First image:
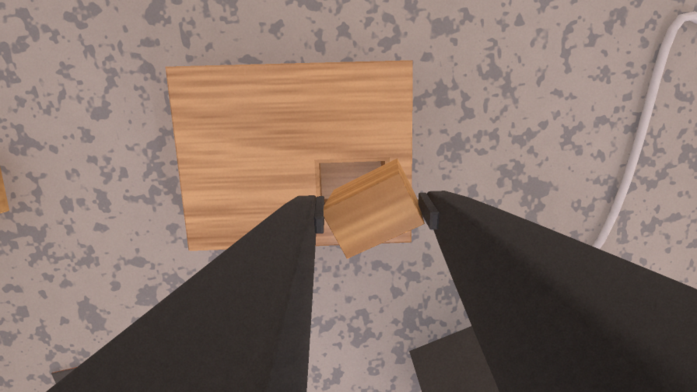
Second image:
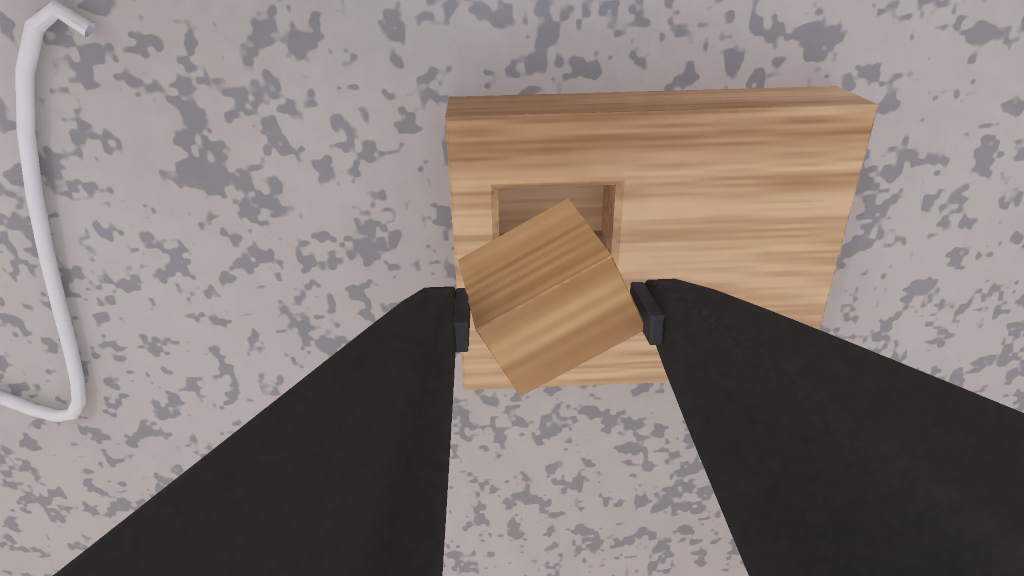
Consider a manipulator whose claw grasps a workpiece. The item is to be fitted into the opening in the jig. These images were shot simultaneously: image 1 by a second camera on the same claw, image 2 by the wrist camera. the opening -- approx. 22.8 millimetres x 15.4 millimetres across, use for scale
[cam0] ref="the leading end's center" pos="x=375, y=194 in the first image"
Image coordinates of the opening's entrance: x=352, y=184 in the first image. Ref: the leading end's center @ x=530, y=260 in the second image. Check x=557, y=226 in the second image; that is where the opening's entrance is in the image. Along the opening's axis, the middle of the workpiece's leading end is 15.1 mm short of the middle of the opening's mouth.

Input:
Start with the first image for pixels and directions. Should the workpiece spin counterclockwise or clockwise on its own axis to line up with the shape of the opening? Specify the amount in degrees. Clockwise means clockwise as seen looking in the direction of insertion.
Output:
Clockwise, 26°

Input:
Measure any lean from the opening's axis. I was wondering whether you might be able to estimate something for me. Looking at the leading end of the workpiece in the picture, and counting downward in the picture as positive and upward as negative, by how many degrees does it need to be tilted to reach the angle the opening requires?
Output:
+2°

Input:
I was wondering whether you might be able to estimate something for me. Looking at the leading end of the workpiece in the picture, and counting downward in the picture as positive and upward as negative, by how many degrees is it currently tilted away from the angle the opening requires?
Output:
-2°

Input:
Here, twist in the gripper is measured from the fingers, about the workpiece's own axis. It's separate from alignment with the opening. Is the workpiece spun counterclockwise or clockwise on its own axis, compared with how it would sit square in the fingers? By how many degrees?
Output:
Counterclockwise, 26°

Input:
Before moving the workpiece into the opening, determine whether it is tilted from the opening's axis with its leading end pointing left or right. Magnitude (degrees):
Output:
Right, 8°

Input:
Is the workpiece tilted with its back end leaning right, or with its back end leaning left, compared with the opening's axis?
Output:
Left
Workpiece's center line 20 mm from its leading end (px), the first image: x=372, y=213
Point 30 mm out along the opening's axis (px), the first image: x=357, y=205
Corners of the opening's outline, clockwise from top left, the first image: x=318, y=163, x=385, y=161, x=386, y=205, x=320, y=207
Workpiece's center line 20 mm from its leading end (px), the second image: x=557, y=316
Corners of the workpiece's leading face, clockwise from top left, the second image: x=457, y=259, x=567, y=197, x=599, y=261, x=495, y=318
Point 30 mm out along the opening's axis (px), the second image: x=576, y=304
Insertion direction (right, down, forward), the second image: [-0.04, -0.49, 0.87]
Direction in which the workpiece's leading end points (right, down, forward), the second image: [-0.18, -0.46, 0.87]
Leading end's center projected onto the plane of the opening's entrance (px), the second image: x=525, y=225
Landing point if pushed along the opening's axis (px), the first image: x=371, y=185

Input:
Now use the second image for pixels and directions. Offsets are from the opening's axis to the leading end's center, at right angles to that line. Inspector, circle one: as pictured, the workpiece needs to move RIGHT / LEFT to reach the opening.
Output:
Right

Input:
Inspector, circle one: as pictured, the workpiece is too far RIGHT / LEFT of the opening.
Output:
Left
